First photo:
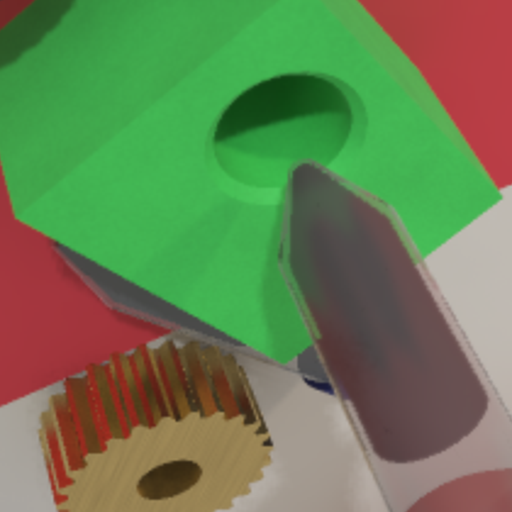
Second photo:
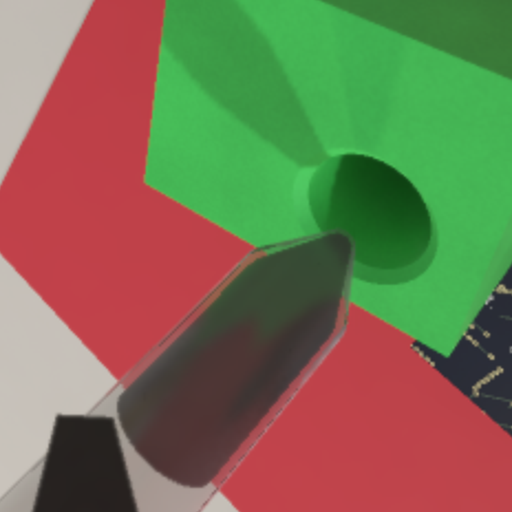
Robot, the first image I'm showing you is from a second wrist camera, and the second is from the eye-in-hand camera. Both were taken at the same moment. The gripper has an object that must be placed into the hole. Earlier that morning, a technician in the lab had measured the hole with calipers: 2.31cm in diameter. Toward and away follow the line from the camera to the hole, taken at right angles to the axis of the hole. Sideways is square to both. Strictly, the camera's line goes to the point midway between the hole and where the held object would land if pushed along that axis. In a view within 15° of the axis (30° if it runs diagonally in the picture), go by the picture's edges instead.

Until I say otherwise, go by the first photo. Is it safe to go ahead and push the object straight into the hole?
Yes. It's lined up and straight, so guide it straight in.
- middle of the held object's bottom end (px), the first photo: [302, 170]
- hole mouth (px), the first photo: [288, 141]
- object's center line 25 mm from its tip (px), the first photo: [360, 282]
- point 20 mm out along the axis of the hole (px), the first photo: [331, 225]
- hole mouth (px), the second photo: [361, 218]
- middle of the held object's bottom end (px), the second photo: [342, 240]
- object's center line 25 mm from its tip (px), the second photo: [265, 326]
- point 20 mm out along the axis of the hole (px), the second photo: [303, 280]
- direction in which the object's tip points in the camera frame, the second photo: [0.63, -0.44, 0.64]
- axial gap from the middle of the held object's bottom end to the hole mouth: 7.4 mm
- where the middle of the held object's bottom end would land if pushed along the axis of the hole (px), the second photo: [363, 218]
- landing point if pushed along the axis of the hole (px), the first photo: [287, 140]
